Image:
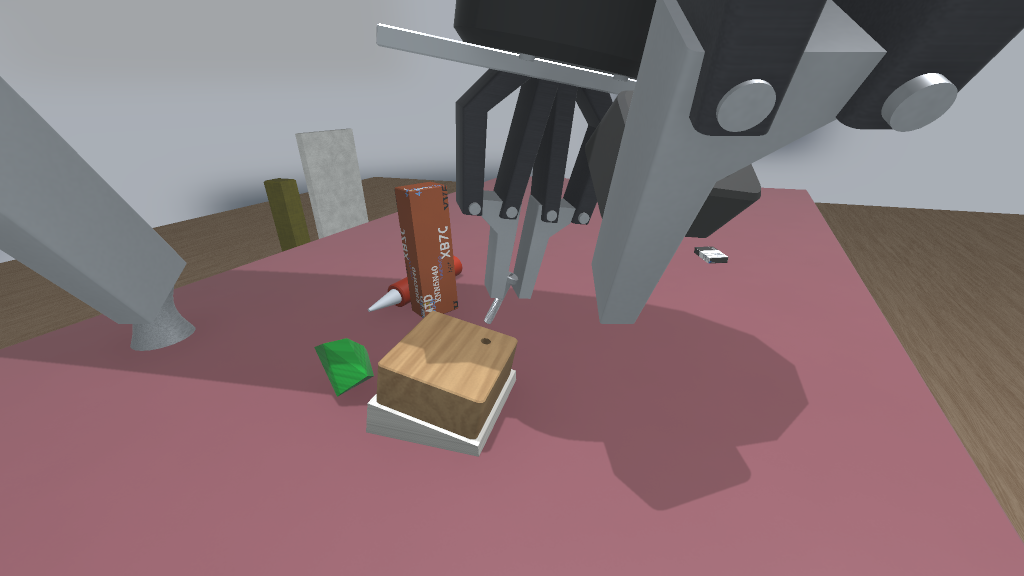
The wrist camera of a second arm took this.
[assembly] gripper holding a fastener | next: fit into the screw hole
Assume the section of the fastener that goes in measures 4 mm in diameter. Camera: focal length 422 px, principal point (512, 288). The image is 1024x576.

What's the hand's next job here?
Tilt the fastener's rear end 15 degrees left and 4 degrees towards the camera, pivoting on its tip. Shift the fastener 0.9 mm right and 2.7 mm towards the camera. Then guide it straight in.
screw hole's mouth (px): (485, 341)
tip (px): (487, 321)
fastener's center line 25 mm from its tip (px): (509, 278)
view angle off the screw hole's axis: 55 degrees
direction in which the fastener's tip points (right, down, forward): [-0.43, 0.83, 0.37]
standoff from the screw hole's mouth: 9.5 mm
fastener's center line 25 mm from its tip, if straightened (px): (496, 276)
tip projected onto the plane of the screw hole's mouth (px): (484, 337)
